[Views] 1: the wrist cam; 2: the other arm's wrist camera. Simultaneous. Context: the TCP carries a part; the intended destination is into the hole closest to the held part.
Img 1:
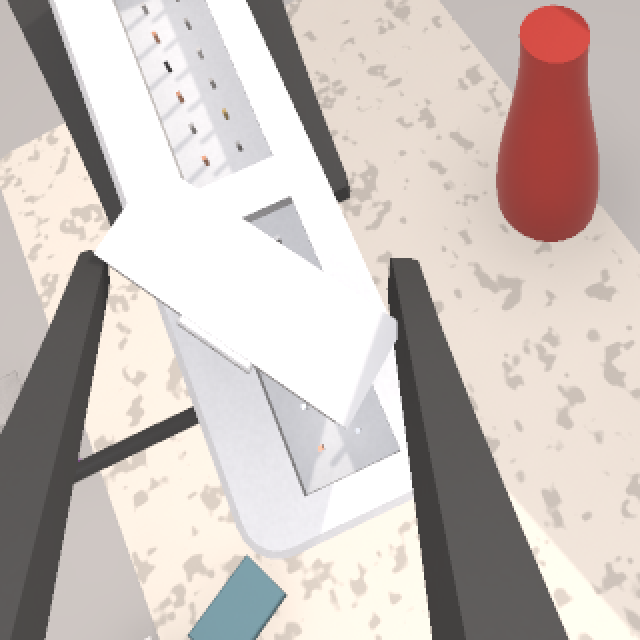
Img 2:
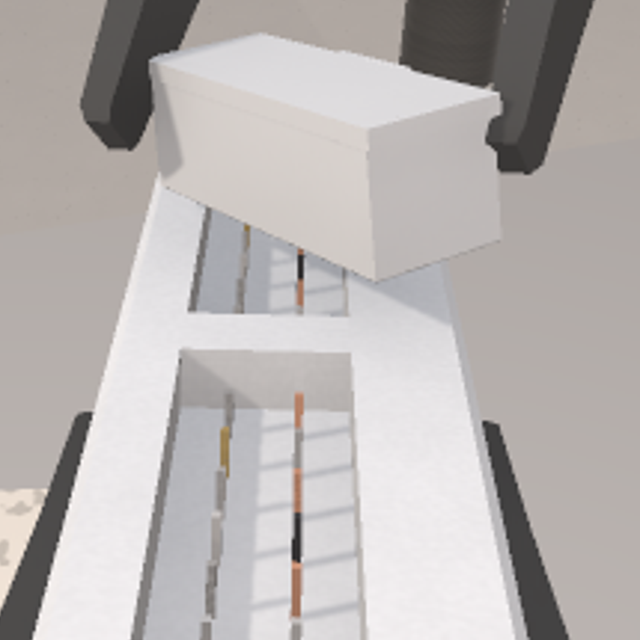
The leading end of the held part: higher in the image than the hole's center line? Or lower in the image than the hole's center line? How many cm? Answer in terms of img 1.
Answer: Higher, 0.50 cm

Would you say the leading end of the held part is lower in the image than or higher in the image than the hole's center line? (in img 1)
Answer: Higher

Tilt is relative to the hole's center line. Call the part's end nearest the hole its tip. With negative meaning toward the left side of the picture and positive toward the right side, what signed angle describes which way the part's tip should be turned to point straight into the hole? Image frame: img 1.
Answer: +7°

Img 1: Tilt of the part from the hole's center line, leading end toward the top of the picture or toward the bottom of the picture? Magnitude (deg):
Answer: Up, 1°

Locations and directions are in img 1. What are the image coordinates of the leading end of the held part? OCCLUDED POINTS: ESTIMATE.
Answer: (247, 299)

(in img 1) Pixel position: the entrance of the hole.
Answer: (297, 337)

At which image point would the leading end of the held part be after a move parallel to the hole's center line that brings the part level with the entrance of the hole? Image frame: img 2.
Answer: (316, 260)

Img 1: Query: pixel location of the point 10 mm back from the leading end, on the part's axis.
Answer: (247, 292)

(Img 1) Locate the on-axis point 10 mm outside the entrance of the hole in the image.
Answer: (292, 331)

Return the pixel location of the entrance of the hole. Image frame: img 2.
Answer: (273, 230)

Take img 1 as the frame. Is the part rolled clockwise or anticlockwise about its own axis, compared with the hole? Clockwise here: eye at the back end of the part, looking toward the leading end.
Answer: Anticlockwise

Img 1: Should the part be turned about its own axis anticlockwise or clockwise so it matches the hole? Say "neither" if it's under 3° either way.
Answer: Clockwise

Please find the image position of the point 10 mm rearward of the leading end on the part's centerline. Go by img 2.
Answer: (310, 116)

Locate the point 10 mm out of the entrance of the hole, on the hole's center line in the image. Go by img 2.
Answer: (275, 141)

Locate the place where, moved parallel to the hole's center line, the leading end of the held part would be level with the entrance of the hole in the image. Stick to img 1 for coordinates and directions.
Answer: (250, 303)

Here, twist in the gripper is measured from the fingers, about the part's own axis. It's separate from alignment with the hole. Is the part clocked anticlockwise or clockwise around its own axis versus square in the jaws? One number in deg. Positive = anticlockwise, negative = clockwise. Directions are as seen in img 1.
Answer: -32

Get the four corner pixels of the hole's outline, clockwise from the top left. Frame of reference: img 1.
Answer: (203, 235), (290, 195), (401, 450), (304, 496)

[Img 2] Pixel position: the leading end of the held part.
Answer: (317, 212)
